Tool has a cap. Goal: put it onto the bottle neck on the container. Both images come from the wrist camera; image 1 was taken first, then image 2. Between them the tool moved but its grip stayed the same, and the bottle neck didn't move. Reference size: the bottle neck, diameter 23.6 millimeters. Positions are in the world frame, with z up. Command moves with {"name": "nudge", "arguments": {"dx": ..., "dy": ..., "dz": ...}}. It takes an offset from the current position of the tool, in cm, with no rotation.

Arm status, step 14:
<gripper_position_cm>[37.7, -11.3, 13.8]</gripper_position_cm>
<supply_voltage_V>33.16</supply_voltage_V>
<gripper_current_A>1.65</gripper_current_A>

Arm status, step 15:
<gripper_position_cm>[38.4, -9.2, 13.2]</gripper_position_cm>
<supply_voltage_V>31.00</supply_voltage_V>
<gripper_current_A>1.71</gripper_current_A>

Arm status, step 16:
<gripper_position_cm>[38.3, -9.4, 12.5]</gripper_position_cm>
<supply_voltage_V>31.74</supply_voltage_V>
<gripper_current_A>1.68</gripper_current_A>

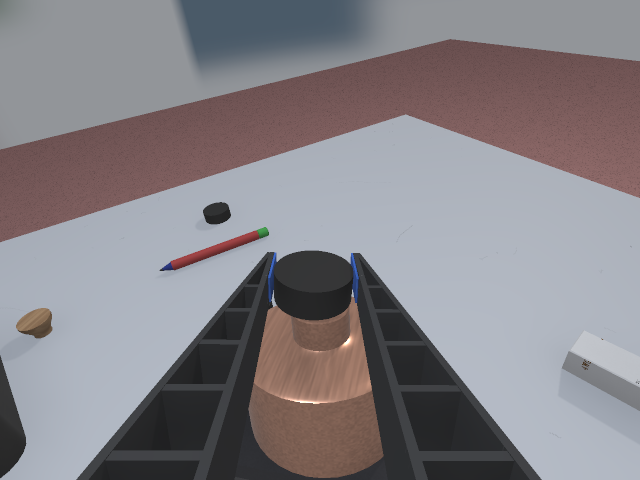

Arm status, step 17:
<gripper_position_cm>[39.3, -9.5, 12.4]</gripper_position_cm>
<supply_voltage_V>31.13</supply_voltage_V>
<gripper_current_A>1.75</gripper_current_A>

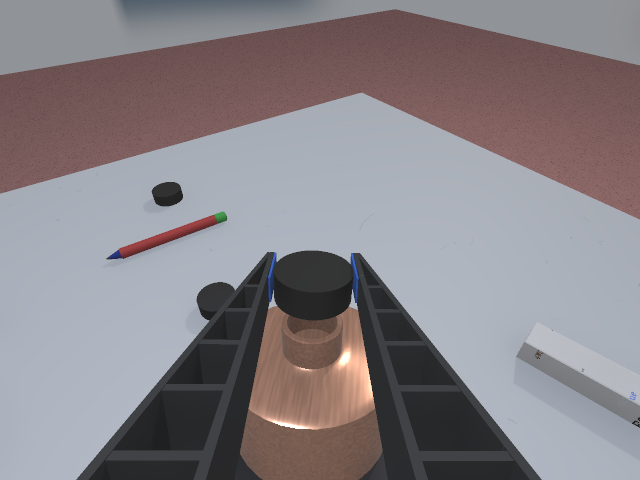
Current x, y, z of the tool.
[39.3, -9.5, 12.4]
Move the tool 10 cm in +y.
{"name": "nudge", "arguments": {"dx": 0.0, "dy": 10.0, "dz": 0.0}}
